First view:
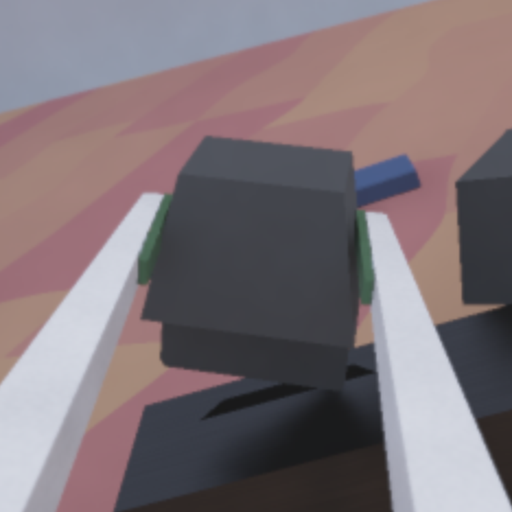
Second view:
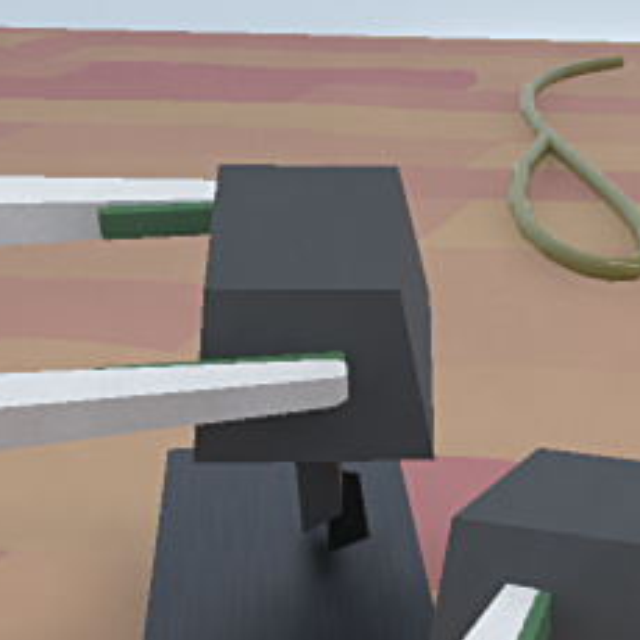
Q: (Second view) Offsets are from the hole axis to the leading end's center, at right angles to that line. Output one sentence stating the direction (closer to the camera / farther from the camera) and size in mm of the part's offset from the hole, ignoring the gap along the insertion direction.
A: The part is 4 mm farther from the camera.
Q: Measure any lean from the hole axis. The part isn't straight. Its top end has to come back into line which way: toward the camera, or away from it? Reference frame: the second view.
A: away
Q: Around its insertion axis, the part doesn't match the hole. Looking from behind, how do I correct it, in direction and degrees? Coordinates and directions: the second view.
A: Counter-clockwise by 5.2°
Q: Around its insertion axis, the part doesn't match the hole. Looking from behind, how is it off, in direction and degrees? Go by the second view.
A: Clockwise by 5.2°
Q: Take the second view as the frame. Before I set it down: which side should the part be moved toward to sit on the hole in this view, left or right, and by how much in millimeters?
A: Right, 2 millimeters
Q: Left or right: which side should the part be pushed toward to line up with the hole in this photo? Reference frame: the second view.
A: right
